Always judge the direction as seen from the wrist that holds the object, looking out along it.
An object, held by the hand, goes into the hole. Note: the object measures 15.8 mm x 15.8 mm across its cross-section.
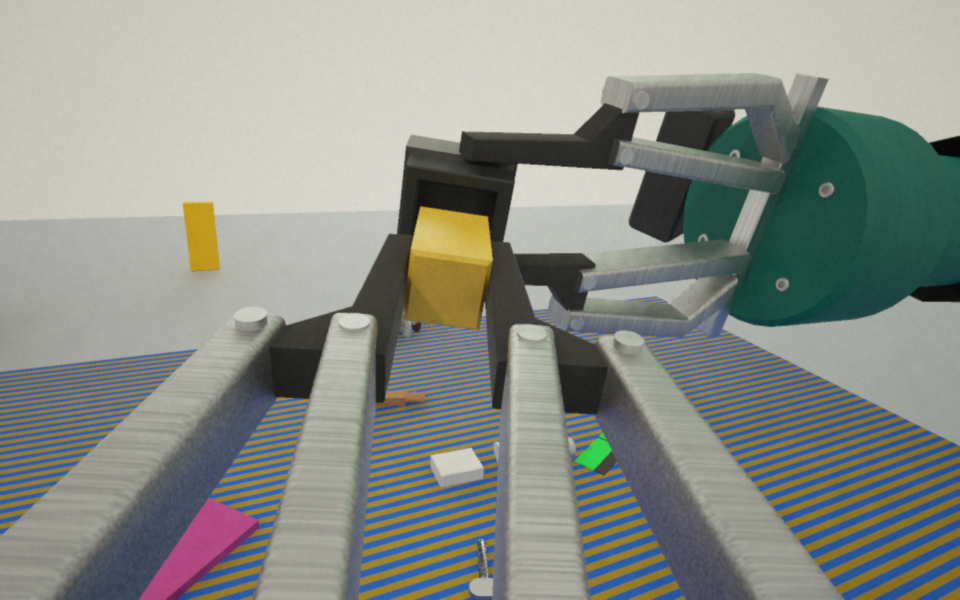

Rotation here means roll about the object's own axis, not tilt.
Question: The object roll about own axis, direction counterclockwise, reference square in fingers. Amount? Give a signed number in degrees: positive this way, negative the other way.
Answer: -4
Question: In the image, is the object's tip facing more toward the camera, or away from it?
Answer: Away
